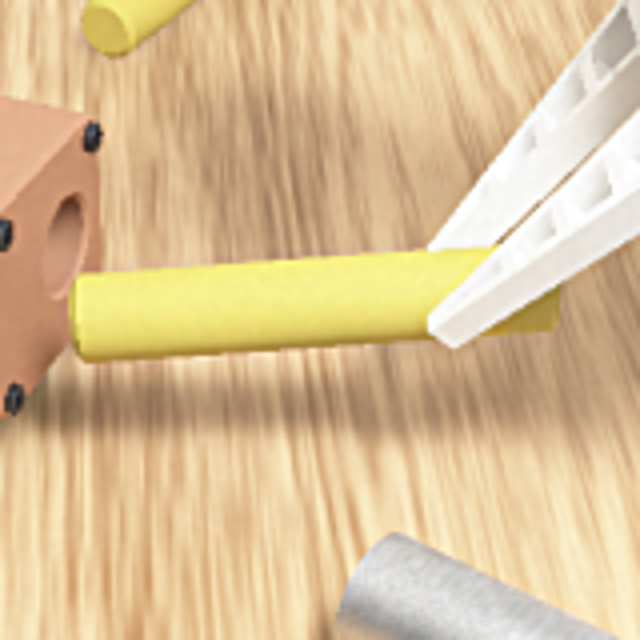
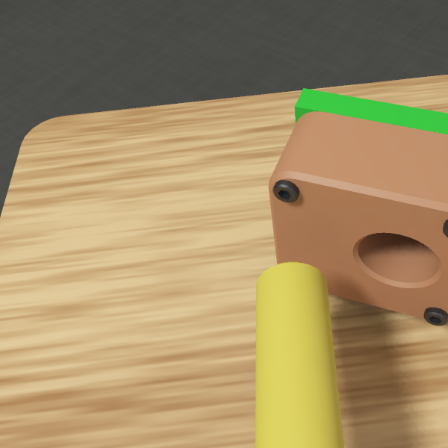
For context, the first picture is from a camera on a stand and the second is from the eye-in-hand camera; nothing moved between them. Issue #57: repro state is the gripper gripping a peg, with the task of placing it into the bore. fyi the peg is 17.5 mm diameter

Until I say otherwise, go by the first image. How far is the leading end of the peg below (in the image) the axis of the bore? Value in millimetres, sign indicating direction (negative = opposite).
14.1
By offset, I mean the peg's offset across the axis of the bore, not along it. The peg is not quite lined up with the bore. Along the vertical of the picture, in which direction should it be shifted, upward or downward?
Upward
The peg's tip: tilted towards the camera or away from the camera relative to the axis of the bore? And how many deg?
Towards, 14°
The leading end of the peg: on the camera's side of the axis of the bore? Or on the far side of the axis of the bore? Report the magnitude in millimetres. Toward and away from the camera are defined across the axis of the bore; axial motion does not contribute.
Camera's side, 19.1 mm
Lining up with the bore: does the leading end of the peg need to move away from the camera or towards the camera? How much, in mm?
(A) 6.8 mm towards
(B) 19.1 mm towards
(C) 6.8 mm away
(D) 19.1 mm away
D
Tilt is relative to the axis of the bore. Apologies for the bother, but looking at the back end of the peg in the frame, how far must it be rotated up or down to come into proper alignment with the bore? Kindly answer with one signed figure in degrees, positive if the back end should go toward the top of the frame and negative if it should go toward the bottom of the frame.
-17°
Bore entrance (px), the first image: x=66, y=245
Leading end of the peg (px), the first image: x=74, y=320
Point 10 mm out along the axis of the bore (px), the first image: x=111, y=256
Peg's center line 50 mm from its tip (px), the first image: x=330, y=302
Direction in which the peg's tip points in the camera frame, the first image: [-1.00, 0.07, 0.02]
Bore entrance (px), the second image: x=396, y=261
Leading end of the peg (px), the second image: x=291, y=280
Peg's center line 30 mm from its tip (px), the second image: x=297, y=393
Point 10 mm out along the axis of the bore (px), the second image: x=388, y=294
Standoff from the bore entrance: 12.8 mm
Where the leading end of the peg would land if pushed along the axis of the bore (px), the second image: x=306, y=240
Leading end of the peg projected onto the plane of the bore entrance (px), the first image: x=14, y=306
